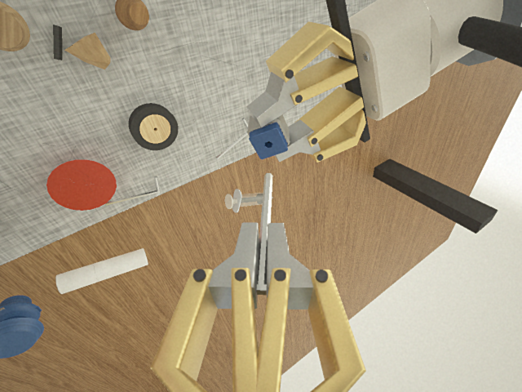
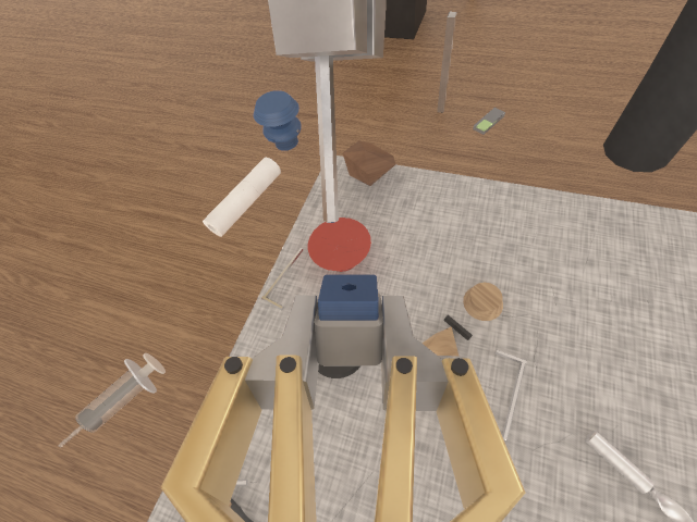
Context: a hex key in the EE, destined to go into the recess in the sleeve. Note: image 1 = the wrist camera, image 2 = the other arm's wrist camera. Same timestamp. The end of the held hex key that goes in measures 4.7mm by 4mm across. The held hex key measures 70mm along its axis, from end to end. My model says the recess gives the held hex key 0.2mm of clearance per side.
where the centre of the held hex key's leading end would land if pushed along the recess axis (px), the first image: [269, 152]
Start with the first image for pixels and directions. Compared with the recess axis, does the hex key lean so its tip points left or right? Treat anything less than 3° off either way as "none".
none
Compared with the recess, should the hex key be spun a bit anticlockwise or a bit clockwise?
anticlockwise
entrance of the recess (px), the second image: [349, 286]
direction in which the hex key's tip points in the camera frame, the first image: [0.05, -0.75, 0.66]
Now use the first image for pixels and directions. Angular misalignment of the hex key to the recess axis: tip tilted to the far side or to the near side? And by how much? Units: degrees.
1° to the near side
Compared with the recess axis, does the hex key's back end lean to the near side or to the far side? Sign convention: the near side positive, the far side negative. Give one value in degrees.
-1
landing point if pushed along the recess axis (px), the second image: [333, 284]
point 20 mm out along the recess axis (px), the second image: [347, 227]
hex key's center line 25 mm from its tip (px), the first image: [266, 209]
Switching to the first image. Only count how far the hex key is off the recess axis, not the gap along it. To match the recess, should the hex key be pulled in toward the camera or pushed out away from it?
Pulled in
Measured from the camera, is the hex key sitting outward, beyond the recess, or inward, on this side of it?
Outward
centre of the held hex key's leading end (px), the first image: [268, 175]
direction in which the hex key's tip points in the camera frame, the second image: [0.01, 0.92, 0.38]
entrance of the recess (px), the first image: [268, 145]
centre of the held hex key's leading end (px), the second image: [331, 221]
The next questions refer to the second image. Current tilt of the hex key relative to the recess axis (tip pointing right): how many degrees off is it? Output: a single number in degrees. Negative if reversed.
0
